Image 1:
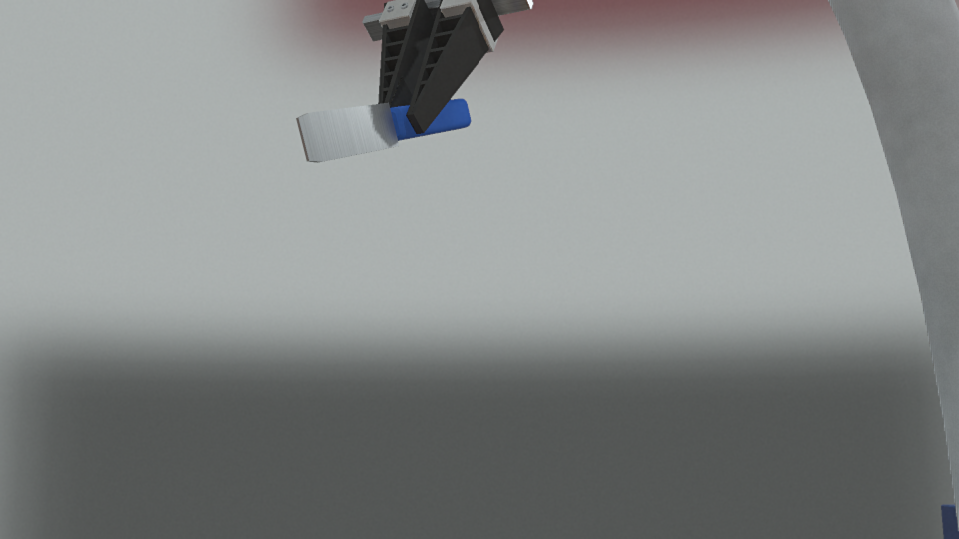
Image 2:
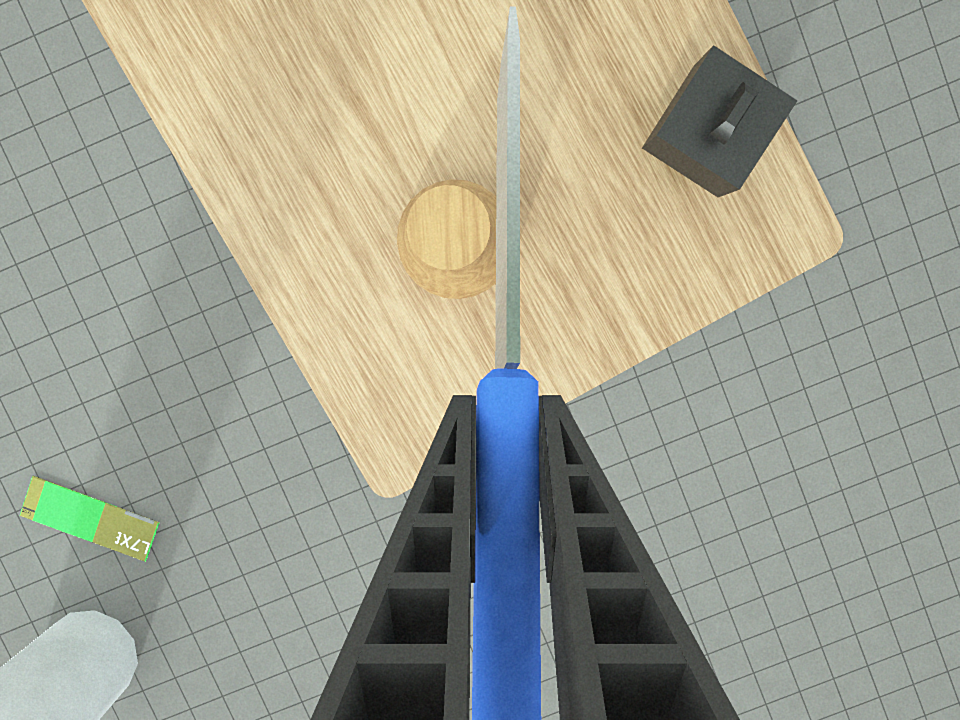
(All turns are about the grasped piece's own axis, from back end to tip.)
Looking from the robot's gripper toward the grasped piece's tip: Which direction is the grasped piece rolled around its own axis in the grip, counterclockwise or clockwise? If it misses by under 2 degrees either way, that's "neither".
clockwise
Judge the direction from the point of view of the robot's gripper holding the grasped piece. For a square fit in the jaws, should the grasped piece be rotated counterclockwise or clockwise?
counterclockwise
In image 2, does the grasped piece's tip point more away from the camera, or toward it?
away
